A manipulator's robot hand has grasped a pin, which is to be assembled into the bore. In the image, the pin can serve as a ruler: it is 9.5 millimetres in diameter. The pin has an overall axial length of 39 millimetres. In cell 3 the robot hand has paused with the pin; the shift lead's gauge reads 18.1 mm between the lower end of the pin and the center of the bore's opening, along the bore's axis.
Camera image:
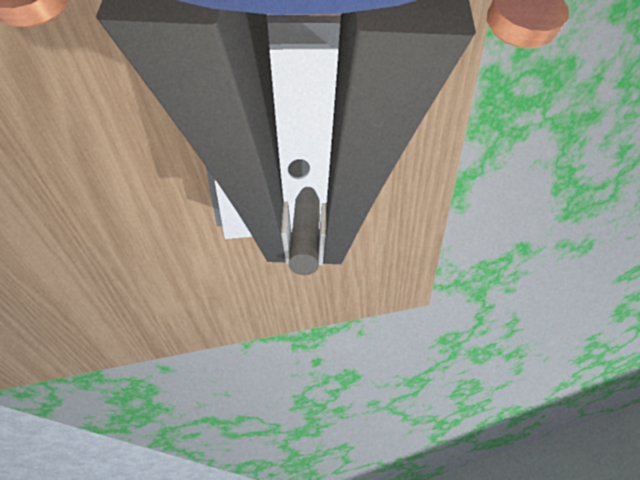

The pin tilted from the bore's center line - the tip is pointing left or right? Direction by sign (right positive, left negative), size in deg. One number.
11
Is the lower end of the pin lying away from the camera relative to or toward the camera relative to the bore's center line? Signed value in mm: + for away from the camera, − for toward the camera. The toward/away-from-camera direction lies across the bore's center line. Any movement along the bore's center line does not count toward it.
0.4
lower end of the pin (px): (308, 193)
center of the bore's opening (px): (298, 169)
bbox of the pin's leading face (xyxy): [300, 186, 316, 199]
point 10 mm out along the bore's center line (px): (302, 181)
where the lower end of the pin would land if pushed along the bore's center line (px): (301, 169)
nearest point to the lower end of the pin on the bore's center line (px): (305, 192)
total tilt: 11 deg
